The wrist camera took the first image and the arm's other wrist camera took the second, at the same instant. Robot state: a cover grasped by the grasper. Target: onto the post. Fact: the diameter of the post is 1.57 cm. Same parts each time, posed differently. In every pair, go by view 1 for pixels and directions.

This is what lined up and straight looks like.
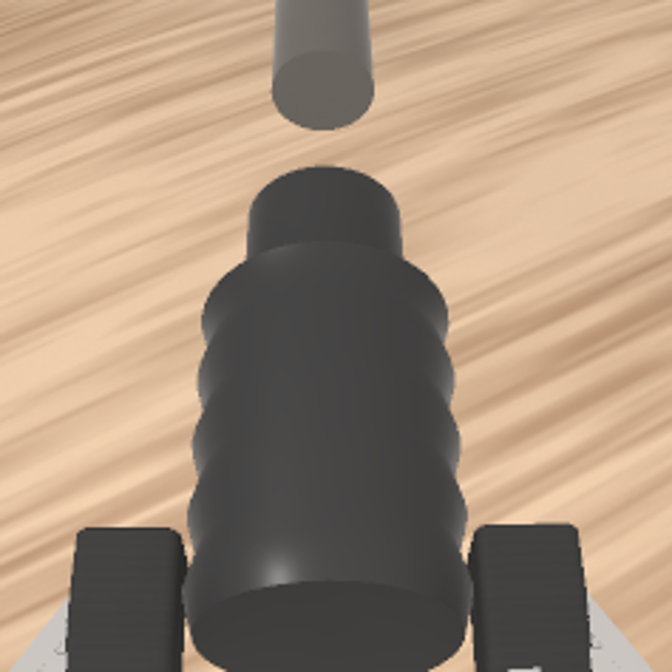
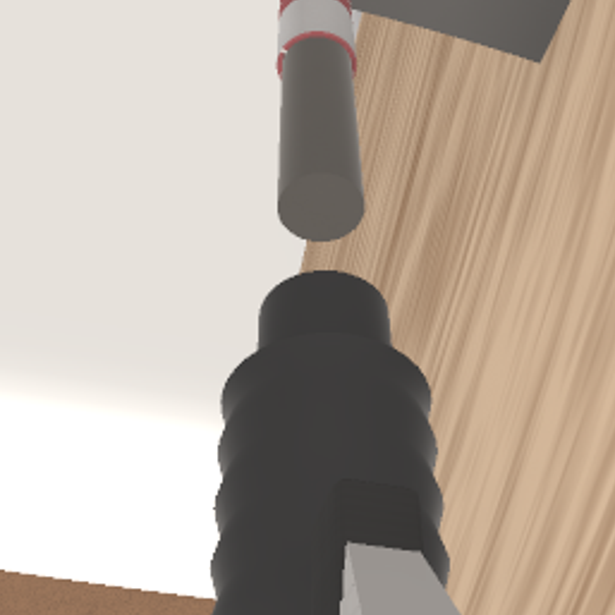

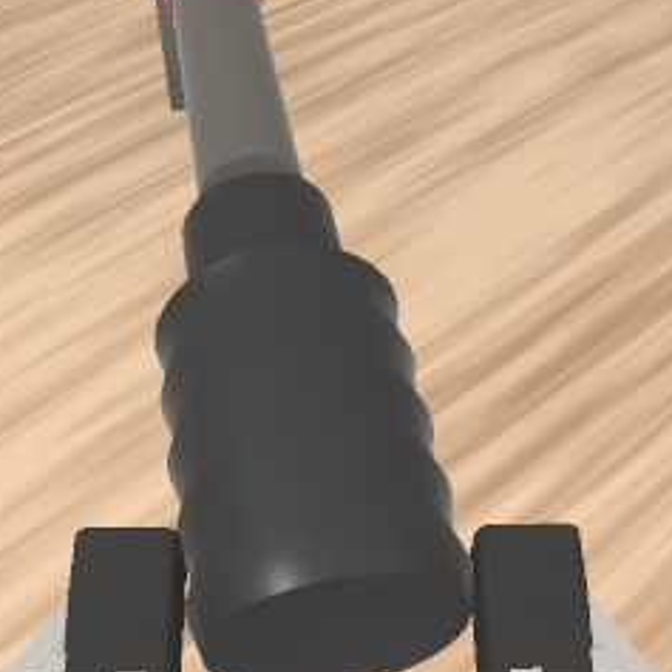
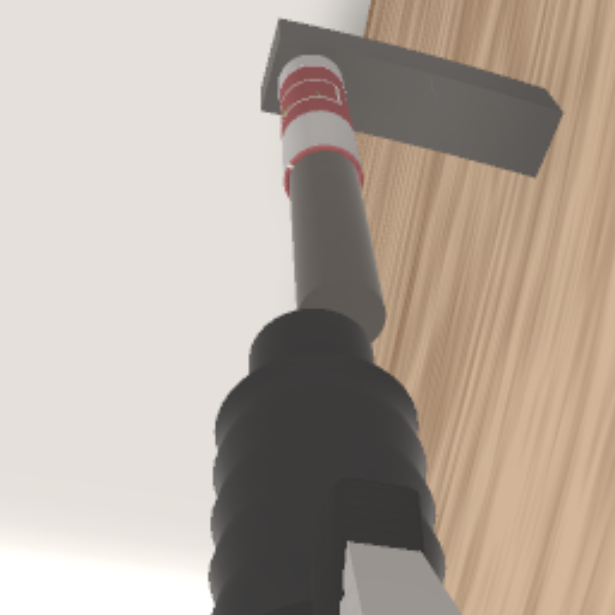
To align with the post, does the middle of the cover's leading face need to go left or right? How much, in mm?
0 mm
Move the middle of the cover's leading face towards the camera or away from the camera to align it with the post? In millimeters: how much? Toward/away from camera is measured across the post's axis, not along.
6 mm away
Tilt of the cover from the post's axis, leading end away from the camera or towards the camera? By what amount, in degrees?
0°

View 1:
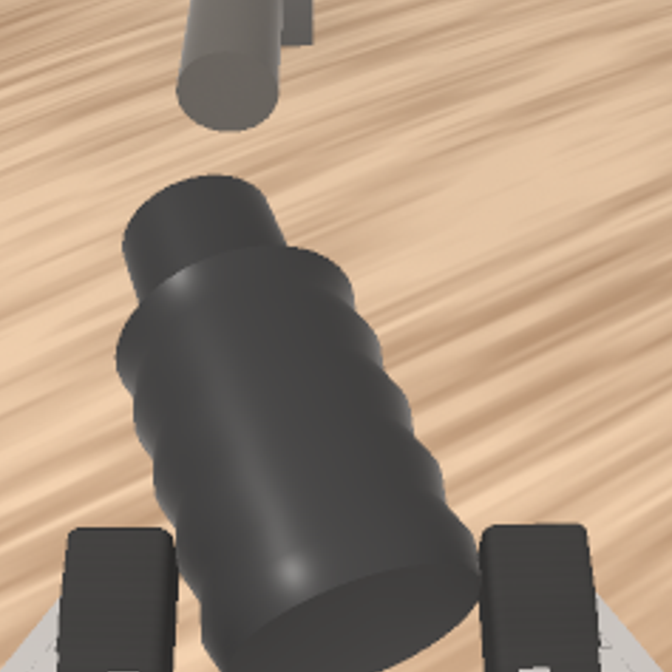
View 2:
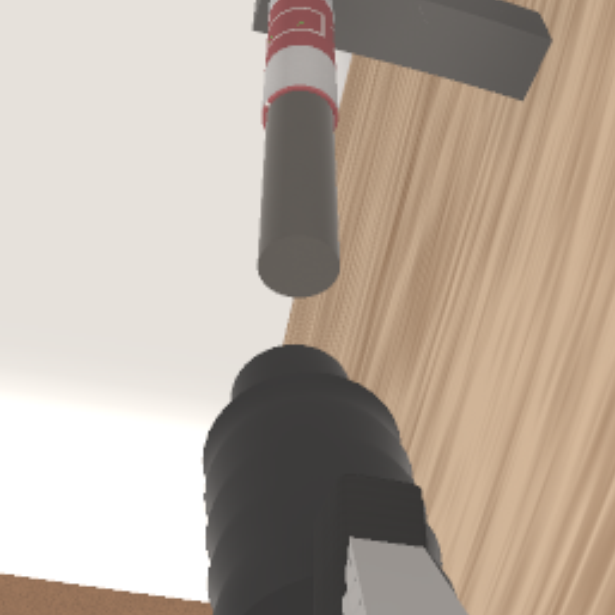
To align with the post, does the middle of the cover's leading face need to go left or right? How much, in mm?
2 mm right
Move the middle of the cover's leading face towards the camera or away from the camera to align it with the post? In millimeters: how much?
0 mm
